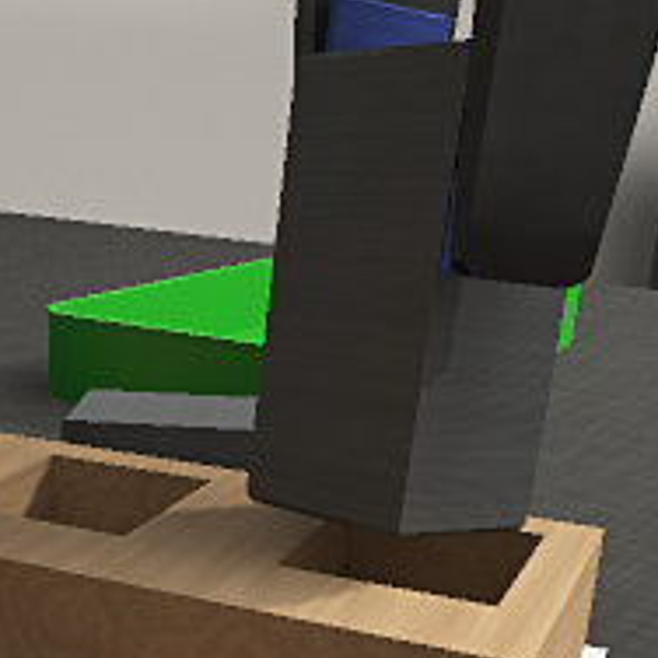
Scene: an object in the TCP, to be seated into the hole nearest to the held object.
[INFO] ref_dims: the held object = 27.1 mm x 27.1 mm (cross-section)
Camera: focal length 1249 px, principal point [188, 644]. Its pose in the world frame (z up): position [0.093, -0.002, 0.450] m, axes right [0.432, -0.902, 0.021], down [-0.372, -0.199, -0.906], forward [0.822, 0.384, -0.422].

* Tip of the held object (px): [384, 516]
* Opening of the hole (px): [415, 549]
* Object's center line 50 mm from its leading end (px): [441, 125]
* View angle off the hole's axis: 70°
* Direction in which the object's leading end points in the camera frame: [-0.10, 0.96, 0.26]
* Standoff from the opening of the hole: 3.2 mm
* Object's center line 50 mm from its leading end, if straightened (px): [420, 120]
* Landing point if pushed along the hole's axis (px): [382, 538]
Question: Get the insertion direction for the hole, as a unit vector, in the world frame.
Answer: [0.00, 0.00, -1.00]
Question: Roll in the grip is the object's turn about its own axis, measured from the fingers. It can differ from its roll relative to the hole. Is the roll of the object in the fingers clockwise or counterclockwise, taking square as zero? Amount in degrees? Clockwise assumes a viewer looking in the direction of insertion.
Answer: Counterclockwise, 19°
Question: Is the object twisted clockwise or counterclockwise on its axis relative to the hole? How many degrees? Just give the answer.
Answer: Clockwise, 24°
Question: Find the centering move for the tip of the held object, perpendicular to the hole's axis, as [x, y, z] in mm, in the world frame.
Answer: [-2.0, -5.3, 0.0]
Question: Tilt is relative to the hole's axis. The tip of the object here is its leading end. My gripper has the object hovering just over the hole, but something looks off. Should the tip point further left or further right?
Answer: Further right.
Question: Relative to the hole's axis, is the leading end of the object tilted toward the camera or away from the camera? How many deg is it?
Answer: Toward, 10°
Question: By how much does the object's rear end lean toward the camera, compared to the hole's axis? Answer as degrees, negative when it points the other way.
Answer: -10
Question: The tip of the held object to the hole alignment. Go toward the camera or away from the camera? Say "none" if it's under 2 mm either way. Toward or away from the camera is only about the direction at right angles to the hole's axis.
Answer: Toward
